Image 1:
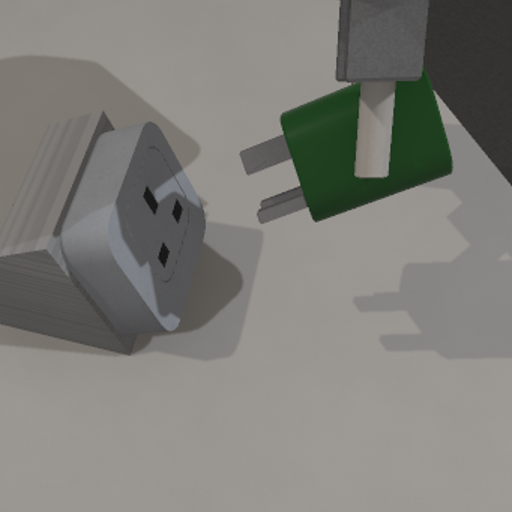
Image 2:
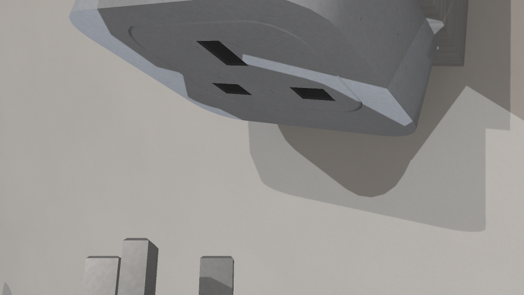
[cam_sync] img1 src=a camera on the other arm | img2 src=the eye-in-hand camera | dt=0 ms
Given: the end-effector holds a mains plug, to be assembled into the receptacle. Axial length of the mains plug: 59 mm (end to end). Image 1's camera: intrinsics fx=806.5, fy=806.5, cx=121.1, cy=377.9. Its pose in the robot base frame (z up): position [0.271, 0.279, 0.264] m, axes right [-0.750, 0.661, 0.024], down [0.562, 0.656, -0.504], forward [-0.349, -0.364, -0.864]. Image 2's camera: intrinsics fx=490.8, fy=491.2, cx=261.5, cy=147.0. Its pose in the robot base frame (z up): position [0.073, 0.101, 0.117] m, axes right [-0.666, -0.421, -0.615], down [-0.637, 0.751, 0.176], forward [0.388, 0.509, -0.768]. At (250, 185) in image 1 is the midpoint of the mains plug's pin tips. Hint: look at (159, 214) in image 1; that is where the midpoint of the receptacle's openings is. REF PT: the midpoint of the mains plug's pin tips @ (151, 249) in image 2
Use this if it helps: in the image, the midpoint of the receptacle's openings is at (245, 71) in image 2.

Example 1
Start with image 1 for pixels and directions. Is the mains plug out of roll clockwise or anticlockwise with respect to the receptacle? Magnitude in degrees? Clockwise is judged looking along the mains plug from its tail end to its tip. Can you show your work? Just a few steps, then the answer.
Across its tip, its midline runs from (239, 152) to (262, 217)
Matched to the receptacle, that would run from (239, 159) to (261, 209)
So it's rolled about 33° clockwise
Final answer: Clockwise, 33°
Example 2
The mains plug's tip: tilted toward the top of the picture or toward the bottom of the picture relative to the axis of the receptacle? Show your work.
Tip at (250, 185)
50 mm back along its center line: (402, 127)
If it were straight, that would be at (405, 156)
The difference has a component of 30.7 px toward the top of the picture
At about 3.34 px/mm, that's 30.7 / 3.34 = 9.2 mm
Its tail end leans asin(9.2 / 50) = 11° that way, so its tip points toward the bottom of the picture
Final answer: Down
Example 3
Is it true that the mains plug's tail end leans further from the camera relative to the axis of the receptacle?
Yes
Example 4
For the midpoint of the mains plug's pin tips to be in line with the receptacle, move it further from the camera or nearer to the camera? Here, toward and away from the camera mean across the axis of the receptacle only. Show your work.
Image 1: tip at (250, 185), receptacle at (159, 214)
Image 2: tip at (151, 249), receptacle at (245, 71)
Let g be the gap along the axis, d the offset away from image 1's camera, and s the offset downward in image 1
s ≈ -4.4 mm
In image 1 it looks 31.5 mm out along the axis: 0.88 g + 0.47 d = 31.5
In image 2 it looks -5.8 mm across the axis (right is positive): 1.0 d + 0.03 s = -5.8
Solving: g = 38.8 mm, d = -5.7 mm
Final answer: Further
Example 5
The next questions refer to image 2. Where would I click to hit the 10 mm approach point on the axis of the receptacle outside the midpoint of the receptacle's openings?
(230, 116)
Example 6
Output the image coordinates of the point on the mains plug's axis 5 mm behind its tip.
(149, 277)
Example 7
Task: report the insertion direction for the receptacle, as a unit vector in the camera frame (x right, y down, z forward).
[0.30, -0.93, 0.20]
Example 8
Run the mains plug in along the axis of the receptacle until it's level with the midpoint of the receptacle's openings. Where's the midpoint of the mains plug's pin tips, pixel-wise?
(219, 54)
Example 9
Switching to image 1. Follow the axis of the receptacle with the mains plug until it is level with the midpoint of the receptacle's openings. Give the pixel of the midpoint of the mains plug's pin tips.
(150, 204)
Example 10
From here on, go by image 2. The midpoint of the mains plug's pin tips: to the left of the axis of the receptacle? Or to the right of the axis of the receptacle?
Left
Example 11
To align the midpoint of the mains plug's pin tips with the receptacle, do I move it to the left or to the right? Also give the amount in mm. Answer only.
Right, 5.9 mm
